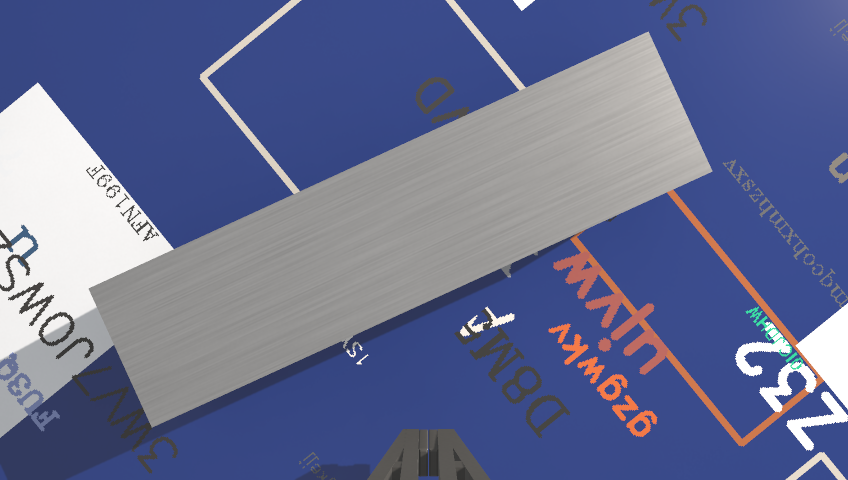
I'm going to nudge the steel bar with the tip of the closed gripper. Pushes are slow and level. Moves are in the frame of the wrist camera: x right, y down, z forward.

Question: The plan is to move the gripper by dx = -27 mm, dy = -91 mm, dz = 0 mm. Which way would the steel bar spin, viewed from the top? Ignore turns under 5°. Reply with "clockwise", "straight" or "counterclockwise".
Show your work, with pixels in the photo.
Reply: The push goes from [428, 441] to [328, 101].
In the photo, it goes mostly up.
The center of mass is at [402, 231].
The push's line passes left of the center of mass.
Pushing up, left of the center of mass, turns it clockwise.
Answer: clockwise

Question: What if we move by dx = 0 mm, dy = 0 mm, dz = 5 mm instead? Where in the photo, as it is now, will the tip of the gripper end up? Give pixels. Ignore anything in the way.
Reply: [428, 435]

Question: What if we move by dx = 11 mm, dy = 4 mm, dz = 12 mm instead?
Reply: [464, 440]

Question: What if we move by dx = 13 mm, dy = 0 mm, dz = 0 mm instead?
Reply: [477, 441]

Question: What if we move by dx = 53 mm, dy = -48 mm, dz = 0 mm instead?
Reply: [627, 261]

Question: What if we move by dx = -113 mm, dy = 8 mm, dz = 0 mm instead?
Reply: [6, 470]
